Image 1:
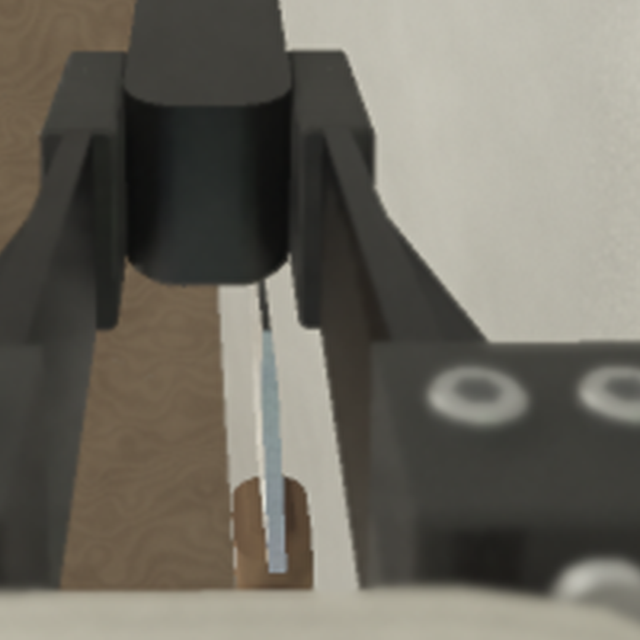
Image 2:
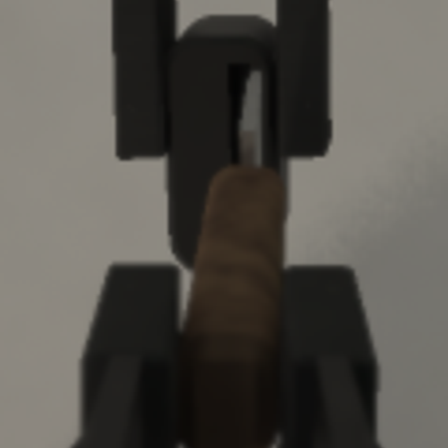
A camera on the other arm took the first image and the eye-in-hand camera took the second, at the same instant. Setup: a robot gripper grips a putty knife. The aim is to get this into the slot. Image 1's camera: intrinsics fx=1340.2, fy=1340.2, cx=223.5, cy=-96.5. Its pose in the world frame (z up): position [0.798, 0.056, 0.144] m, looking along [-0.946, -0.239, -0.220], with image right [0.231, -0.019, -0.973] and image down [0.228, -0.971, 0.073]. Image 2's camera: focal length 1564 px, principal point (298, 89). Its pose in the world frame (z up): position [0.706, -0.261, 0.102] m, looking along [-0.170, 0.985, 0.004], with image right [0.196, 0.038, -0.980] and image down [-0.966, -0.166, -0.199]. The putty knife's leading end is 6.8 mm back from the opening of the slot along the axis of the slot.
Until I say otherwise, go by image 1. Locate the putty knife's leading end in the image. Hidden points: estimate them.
(260, 275)

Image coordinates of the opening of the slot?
(234, 219)

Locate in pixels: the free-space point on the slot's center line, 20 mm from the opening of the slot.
(234, 363)

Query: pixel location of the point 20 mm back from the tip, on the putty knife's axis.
(266, 411)

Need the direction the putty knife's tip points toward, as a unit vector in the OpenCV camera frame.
[-0.05, -0.95, -0.32]

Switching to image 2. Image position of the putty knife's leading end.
(256, 139)

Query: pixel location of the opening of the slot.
(241, 137)

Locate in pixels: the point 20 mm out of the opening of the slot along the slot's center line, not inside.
(228, 168)

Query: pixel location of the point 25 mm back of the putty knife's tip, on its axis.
(250, 190)

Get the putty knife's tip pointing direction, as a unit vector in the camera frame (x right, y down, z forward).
[0.01, -0.25, 0.97]

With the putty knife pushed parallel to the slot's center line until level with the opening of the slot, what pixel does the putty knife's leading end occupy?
(260, 129)

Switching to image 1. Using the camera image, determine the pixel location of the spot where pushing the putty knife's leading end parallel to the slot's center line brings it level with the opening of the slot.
(260, 224)

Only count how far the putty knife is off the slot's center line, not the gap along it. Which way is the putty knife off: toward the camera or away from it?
Toward the camera, 1.2 mm.

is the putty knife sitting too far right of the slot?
yes

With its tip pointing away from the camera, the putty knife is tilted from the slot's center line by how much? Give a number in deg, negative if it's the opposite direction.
-3

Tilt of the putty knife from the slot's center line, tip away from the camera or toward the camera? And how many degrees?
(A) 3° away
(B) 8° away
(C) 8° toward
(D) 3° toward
D

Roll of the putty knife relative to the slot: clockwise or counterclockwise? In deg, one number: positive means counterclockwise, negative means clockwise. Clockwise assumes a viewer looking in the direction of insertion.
-2

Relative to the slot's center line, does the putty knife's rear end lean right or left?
right

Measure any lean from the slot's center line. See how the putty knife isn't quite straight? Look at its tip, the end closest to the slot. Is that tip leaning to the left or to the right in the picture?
Left

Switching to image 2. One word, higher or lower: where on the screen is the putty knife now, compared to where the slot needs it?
higher

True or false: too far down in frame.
False
